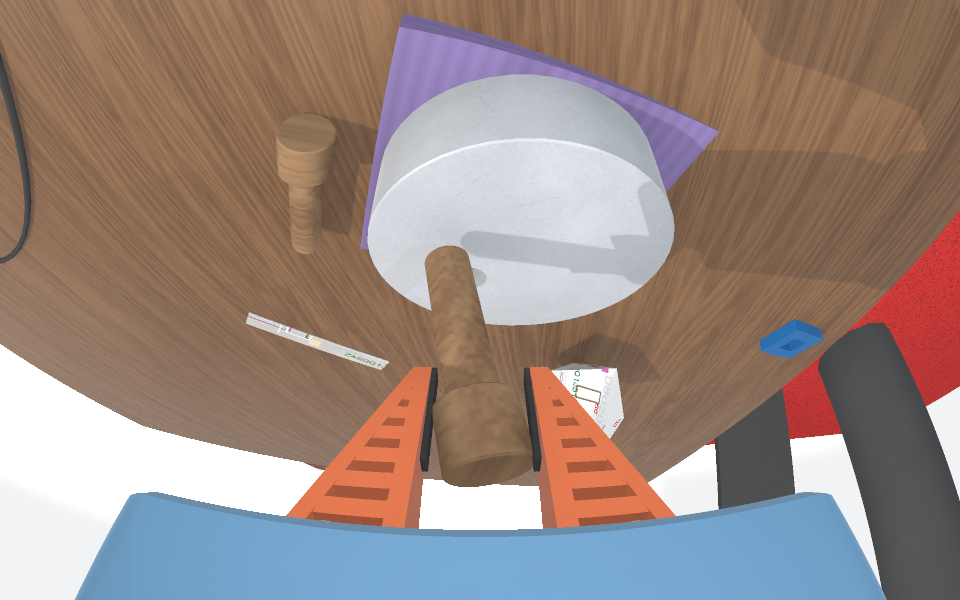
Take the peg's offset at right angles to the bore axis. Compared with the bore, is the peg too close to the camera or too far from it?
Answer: Too close
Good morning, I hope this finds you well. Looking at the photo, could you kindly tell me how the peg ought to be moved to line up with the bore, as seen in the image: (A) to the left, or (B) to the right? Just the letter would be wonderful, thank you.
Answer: B
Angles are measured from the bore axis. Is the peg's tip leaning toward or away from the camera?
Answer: It's leaning away from the camera.
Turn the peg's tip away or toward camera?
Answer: toward
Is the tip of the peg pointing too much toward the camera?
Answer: No
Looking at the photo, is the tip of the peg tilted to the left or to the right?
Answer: To the left.
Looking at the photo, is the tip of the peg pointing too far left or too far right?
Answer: It's pointing too far left.
